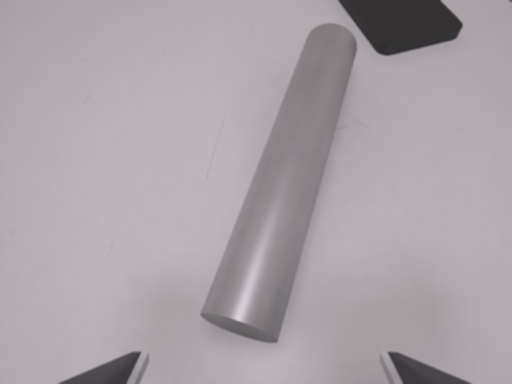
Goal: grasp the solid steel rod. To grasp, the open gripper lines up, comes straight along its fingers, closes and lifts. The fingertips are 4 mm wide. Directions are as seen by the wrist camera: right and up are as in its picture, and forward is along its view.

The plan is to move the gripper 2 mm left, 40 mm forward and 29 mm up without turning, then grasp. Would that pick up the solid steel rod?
No.
